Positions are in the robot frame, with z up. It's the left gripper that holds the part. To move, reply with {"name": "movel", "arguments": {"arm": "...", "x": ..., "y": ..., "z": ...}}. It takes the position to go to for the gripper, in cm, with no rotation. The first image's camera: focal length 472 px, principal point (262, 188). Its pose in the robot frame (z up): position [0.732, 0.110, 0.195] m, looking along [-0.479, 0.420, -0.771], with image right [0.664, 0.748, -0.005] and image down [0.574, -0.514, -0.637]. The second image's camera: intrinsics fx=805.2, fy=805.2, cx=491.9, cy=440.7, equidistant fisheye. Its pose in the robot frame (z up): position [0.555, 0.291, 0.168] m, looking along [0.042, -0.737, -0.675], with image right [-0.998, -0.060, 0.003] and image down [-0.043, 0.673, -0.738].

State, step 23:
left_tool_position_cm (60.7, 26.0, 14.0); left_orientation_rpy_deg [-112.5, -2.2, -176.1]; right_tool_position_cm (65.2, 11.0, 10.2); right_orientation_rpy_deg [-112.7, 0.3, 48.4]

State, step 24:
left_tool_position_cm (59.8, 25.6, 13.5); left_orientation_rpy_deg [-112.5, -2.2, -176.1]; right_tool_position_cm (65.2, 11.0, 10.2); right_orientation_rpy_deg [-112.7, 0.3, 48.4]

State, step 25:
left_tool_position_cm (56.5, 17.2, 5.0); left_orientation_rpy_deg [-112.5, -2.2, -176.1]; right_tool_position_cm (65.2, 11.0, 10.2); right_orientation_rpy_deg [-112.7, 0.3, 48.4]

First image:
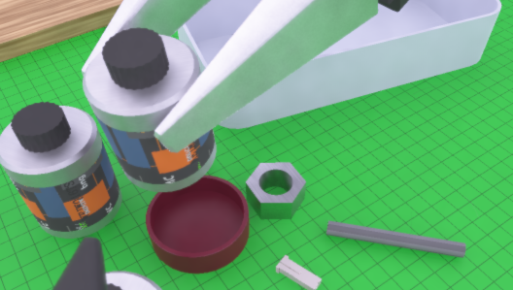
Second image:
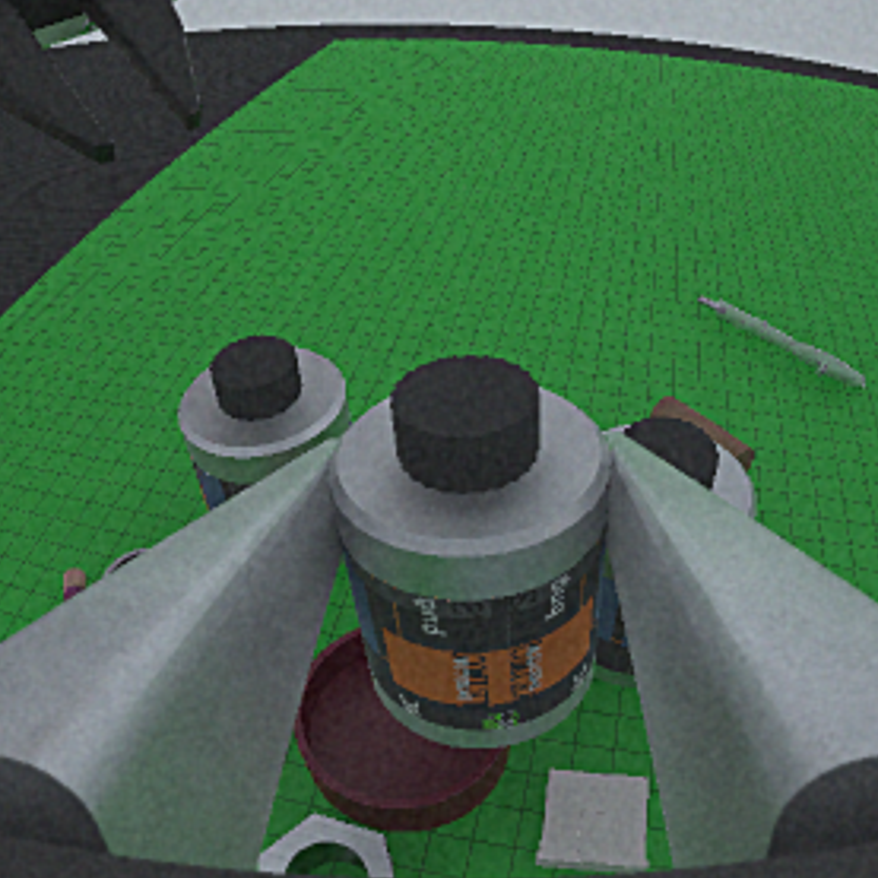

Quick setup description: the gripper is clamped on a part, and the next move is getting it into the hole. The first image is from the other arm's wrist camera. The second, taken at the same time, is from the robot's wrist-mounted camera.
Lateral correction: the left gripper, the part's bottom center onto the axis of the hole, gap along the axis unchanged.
{"name": "movel", "arguments": {"arm": "left", "x": 58.7, "y": 17.0, "z": 5.0}}
